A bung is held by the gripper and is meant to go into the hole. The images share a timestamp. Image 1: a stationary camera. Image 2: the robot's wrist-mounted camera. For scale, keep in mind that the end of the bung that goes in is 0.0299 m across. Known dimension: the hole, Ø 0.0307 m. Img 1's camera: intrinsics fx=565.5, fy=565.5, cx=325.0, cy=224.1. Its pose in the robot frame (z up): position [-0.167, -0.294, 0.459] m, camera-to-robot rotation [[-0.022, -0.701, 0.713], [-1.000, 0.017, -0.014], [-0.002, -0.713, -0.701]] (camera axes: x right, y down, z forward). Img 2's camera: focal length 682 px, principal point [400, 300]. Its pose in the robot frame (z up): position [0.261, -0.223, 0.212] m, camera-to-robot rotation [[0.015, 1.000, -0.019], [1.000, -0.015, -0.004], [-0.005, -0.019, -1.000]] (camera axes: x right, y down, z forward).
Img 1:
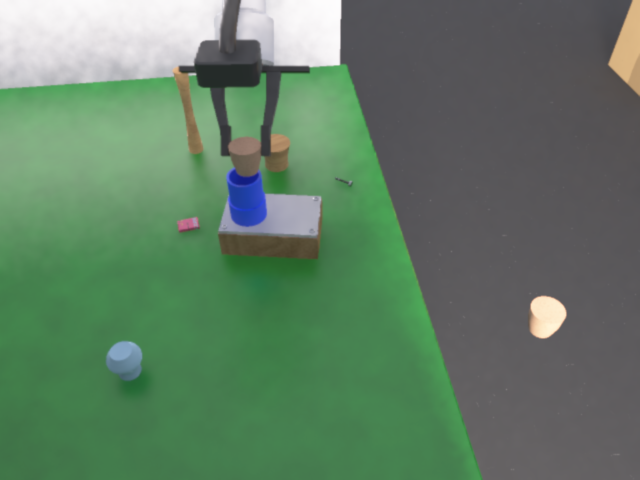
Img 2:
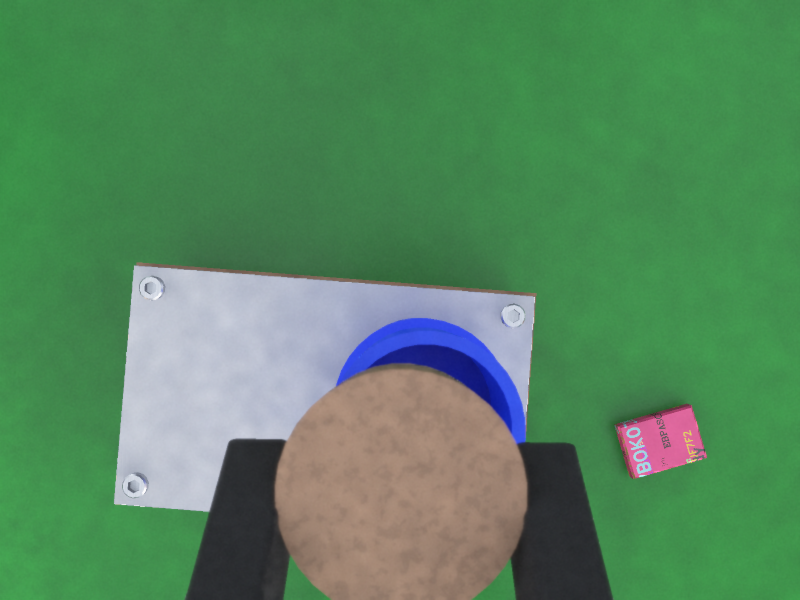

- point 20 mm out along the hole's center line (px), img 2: [431, 453]
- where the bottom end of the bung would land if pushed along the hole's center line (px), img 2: [401, 434]
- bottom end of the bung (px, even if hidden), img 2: [401, 441]
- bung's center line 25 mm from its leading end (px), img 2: [401, 485]
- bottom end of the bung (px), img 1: [247, 169]

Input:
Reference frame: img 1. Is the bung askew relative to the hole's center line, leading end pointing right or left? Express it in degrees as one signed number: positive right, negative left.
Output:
0

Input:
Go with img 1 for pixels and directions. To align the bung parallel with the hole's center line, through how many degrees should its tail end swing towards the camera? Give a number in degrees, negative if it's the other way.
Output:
2

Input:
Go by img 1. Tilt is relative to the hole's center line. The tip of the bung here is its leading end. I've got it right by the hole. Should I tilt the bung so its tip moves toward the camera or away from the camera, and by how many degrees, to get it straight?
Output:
Tip away from the camera, 2°
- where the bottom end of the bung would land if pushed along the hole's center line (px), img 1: [248, 175]
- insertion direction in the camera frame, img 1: [0.00, 0.71, 0.70]
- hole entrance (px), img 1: [243, 175]
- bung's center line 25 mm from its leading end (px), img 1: [245, 149]
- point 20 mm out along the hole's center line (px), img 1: [241, 160]
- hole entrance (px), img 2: [426, 430]
